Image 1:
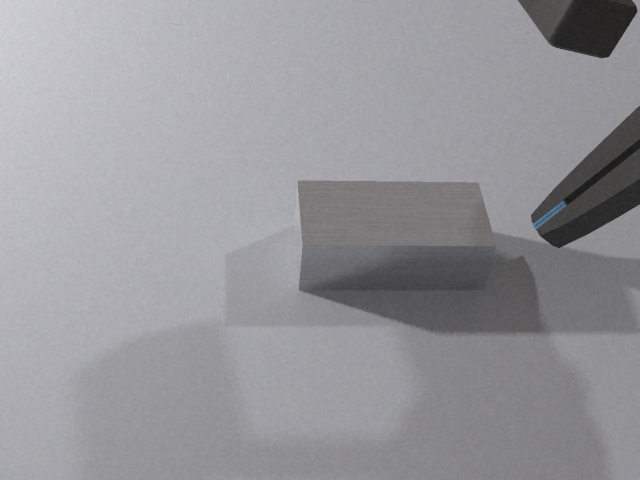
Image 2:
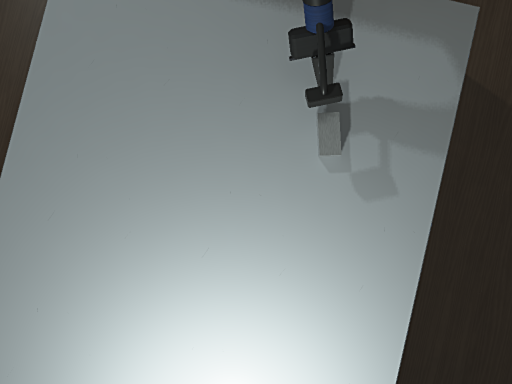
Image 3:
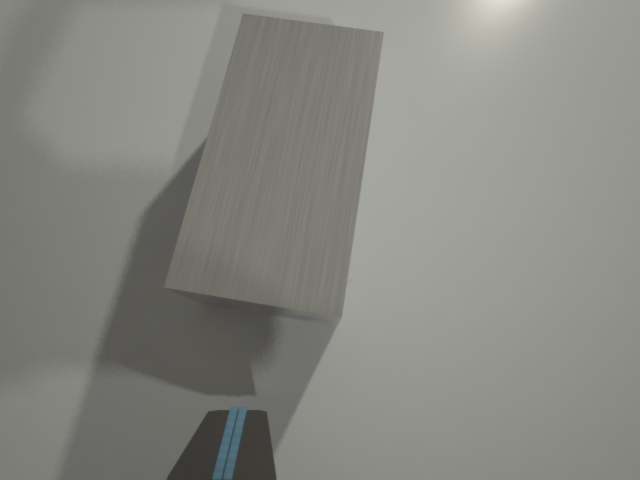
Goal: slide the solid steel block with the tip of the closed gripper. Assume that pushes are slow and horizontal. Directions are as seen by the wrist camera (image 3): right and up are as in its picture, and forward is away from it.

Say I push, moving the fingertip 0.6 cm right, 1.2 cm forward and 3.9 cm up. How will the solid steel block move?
It slides along with almost no turn.

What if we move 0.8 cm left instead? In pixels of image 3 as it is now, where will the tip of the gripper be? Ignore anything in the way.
(210, 426)
